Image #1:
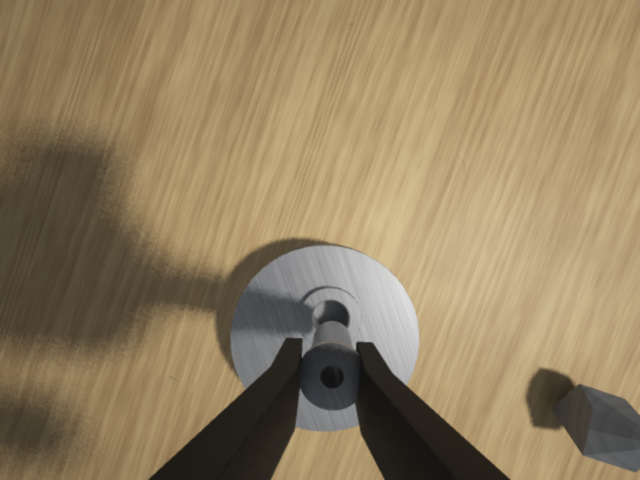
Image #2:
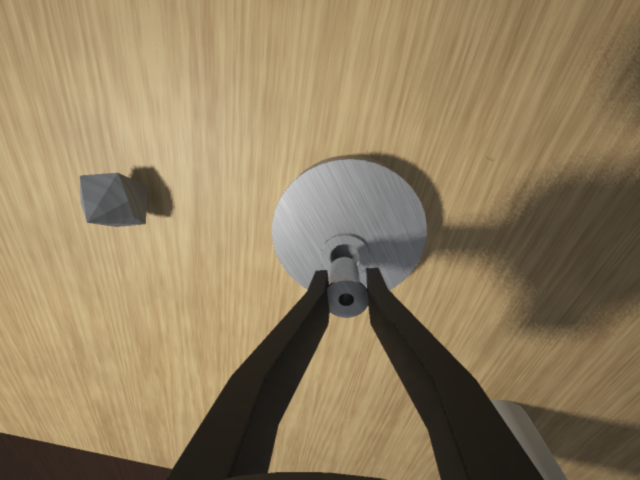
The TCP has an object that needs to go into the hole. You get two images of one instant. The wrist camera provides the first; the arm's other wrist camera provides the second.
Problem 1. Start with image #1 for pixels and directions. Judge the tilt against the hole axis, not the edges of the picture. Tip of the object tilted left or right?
Right
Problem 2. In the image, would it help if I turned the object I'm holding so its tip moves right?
No
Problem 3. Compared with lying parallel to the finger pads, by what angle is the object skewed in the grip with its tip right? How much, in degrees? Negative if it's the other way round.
+3
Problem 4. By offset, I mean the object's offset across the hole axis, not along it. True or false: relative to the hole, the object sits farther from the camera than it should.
True
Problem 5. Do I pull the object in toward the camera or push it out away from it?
Pull it in toward the camera, 3 mm.
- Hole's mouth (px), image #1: (330, 319)
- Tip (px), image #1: (332, 339)
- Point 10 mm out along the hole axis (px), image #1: (331, 326)
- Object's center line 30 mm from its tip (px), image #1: (331, 376)
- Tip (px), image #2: (344, 269)
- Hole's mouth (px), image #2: (344, 257)
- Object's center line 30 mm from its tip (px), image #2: (346, 299)
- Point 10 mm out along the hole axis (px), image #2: (344, 264)
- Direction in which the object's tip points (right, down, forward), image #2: [0.05, -0.41, 0.91]
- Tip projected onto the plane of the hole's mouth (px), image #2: (344, 254)
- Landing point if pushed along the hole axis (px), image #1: (330, 323)
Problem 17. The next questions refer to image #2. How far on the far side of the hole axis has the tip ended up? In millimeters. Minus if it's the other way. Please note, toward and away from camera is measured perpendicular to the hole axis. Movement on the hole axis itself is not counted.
-3
